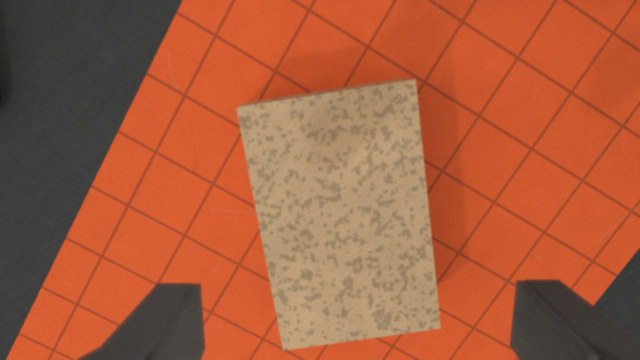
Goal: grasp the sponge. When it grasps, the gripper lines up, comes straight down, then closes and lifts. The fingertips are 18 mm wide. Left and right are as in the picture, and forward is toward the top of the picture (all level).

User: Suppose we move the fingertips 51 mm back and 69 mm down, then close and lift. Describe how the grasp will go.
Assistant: It slips out as the fingers close.
